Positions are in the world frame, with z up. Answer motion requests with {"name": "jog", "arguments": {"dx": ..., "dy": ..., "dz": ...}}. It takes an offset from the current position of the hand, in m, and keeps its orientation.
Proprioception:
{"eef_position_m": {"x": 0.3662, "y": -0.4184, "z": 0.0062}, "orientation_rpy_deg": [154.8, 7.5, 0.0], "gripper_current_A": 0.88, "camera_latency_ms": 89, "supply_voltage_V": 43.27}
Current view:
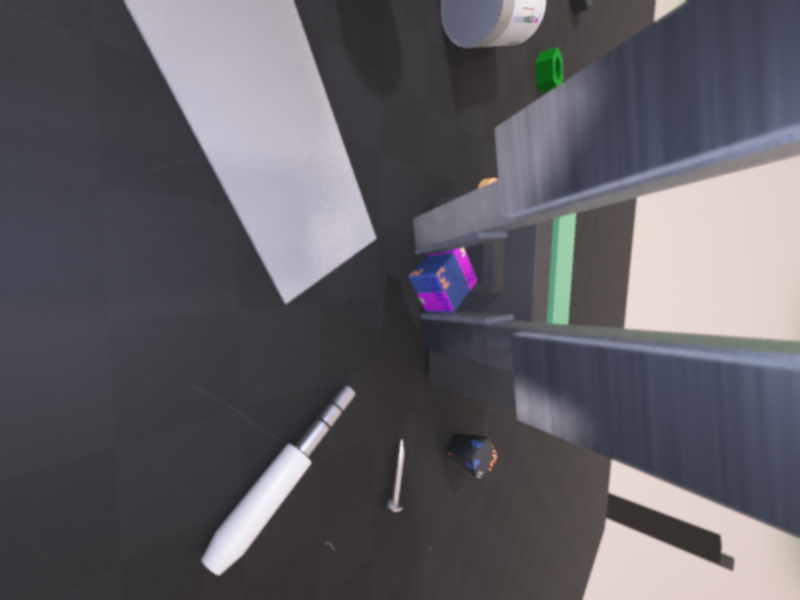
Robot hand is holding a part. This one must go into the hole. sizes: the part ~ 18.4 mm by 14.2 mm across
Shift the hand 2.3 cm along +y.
{"name": "jog", "arguments": {"dx": 0.0000, "dy": 0.0230, "dz": 0.0000}}

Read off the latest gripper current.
0.88 A
